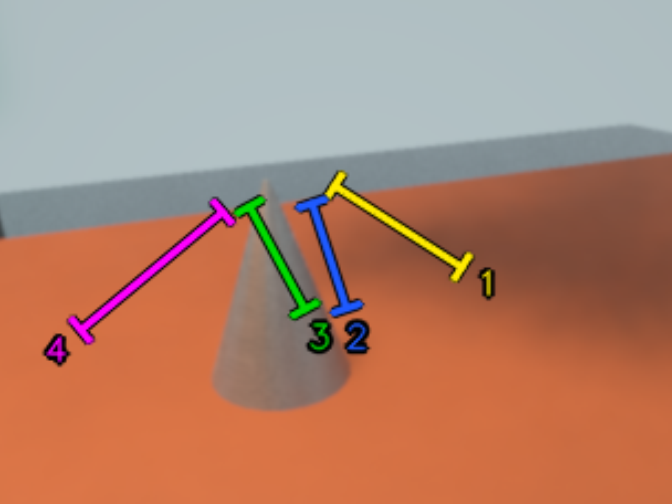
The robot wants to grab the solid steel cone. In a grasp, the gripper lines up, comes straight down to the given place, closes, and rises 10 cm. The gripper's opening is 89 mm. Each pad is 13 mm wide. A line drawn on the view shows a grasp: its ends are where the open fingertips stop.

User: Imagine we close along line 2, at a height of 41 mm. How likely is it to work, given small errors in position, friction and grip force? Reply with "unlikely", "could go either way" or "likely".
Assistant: unlikely
